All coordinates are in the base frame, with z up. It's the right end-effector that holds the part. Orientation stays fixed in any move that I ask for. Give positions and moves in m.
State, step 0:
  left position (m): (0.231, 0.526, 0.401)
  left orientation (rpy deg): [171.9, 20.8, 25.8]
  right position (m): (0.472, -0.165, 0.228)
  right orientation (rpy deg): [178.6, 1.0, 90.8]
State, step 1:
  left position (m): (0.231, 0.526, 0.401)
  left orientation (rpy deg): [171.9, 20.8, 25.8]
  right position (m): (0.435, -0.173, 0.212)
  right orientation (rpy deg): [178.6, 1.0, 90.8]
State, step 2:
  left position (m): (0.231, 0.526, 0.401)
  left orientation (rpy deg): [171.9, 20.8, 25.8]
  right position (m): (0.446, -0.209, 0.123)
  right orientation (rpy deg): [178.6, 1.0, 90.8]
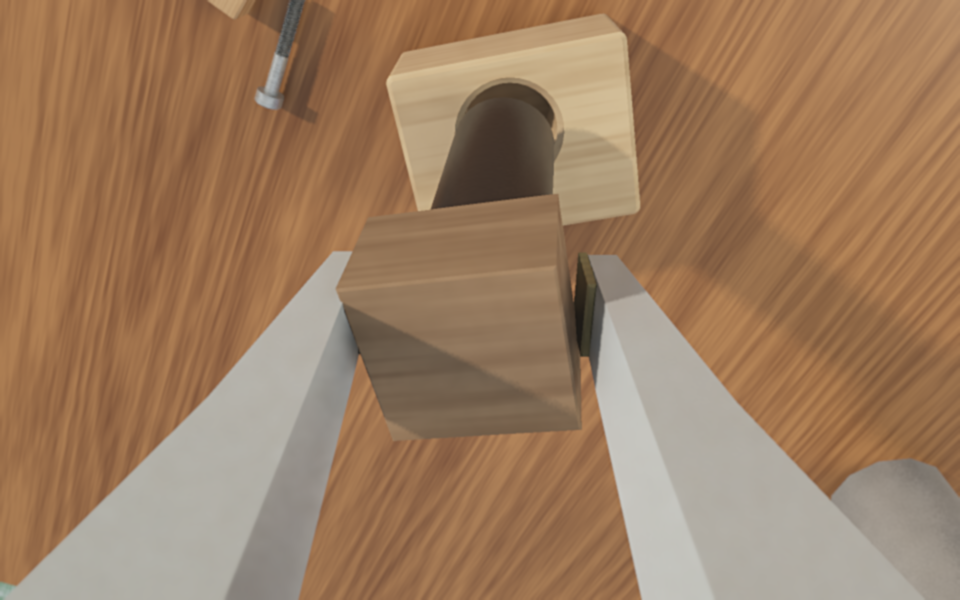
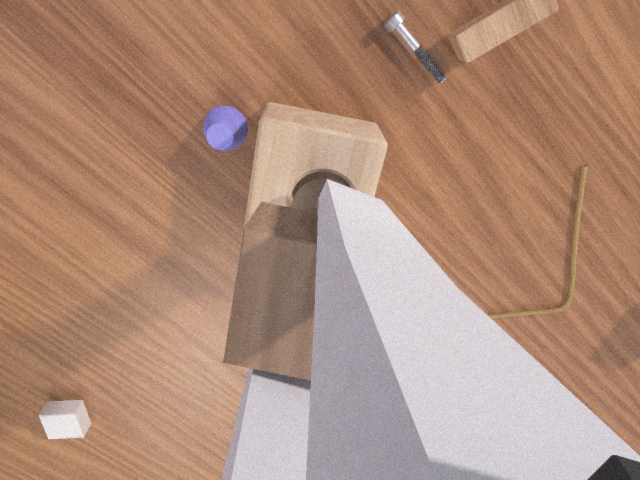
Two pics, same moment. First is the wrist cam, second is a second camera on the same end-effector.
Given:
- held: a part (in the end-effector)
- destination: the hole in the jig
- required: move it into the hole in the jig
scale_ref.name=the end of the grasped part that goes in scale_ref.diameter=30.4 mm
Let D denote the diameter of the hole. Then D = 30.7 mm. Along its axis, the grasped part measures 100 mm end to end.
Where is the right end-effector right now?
(0.446, -0.209, 0.123)
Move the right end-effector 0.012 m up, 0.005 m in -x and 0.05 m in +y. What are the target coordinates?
(0.441, -0.159, 0.135)
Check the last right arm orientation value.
[178.6, 1.0, 90.8]
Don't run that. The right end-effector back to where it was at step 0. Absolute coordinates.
(0.472, -0.165, 0.228)
